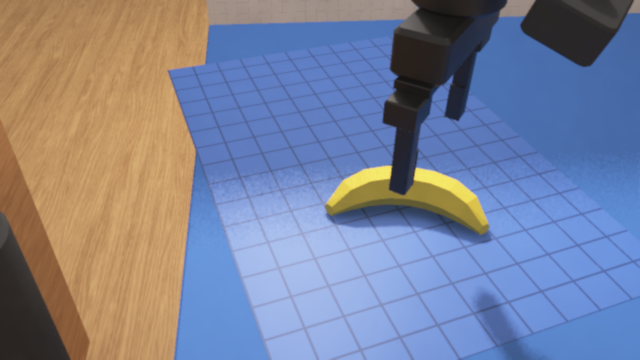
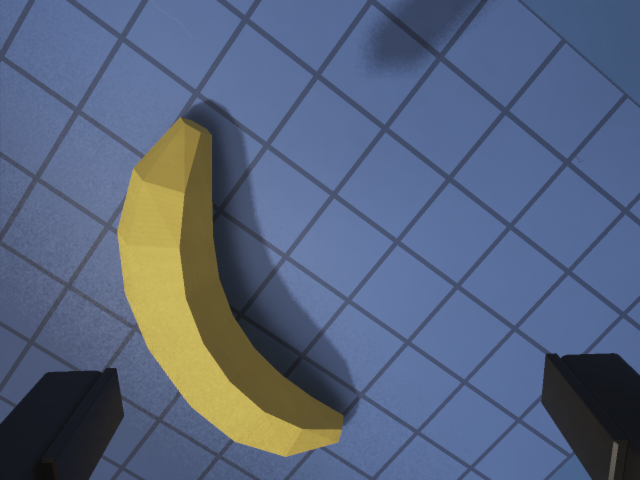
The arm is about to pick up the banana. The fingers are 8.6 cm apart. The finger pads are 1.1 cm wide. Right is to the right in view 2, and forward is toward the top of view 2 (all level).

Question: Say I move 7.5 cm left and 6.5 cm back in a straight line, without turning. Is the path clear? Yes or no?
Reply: Yes
